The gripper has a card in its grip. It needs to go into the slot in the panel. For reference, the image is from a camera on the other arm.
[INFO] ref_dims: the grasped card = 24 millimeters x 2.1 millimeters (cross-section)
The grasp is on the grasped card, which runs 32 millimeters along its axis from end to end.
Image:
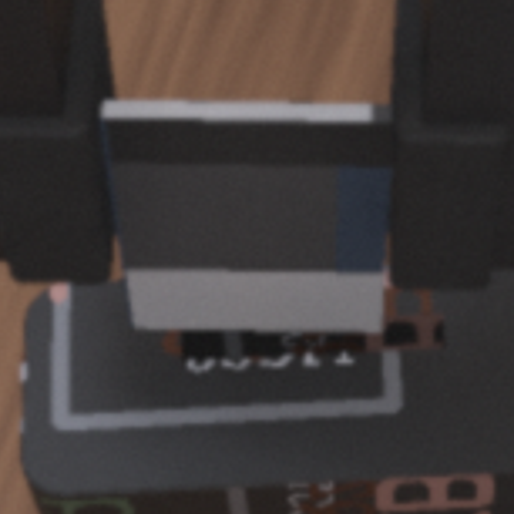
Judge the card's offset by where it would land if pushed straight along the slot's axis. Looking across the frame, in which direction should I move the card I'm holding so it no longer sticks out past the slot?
To the right.
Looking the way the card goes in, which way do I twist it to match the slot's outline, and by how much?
Counterclockwise, 3°
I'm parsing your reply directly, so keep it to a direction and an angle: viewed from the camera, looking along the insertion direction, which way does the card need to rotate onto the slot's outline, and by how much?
counterclockwise 3°
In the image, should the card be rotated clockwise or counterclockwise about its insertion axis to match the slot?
counterclockwise
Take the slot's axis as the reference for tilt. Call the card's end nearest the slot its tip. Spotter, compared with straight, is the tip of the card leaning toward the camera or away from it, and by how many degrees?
Toward the camera, 2°
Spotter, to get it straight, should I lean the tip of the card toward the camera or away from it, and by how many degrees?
Away from the camera, 2°
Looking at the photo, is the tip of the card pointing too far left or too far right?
It's pointing too far left.
